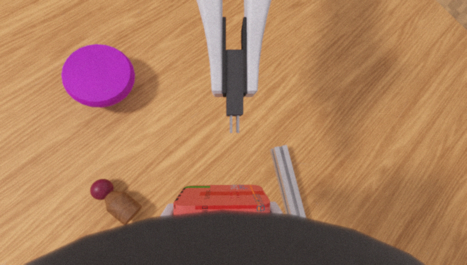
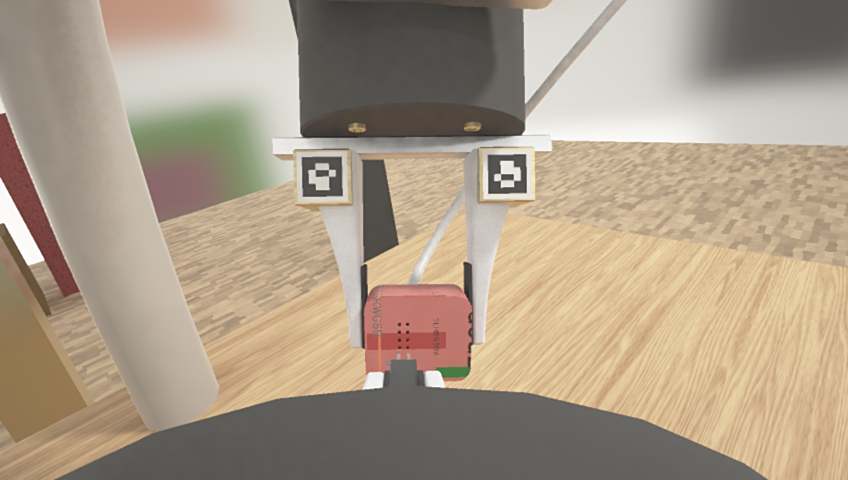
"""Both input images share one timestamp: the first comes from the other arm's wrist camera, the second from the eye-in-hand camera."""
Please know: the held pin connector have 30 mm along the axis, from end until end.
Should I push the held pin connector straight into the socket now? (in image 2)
Yes. It's lined up and straight, so push it straight in.
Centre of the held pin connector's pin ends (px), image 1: [234, 132]
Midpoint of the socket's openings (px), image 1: [234, 194]
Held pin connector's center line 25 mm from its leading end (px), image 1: [234, 66]
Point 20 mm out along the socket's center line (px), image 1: [234, 142]
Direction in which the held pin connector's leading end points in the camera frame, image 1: [0.00, 1.00, 0.02]
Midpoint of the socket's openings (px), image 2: [403, 336]
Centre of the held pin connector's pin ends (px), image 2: [403, 369]
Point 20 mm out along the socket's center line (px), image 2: [403, 363]
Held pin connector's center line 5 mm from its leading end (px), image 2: [403, 378]
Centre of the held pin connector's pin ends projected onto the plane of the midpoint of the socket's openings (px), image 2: [403, 336]
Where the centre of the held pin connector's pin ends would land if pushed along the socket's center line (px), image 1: [234, 194]
